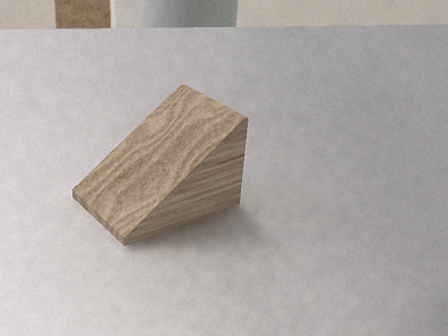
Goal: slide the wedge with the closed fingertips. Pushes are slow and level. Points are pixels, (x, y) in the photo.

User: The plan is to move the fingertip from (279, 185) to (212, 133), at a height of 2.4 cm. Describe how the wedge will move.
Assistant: It slides, and turns counterclockwise by about 30° (seen from above).
